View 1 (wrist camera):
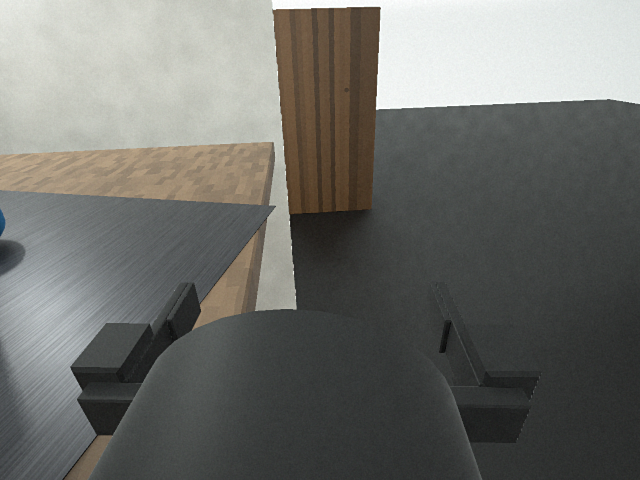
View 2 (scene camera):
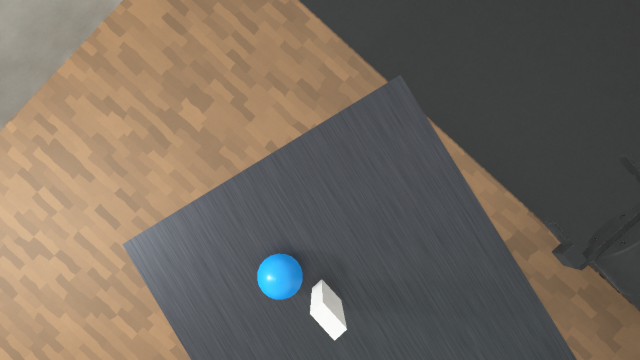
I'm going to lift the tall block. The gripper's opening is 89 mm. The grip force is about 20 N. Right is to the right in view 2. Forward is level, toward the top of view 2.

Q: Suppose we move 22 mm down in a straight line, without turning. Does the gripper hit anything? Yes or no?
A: Yes
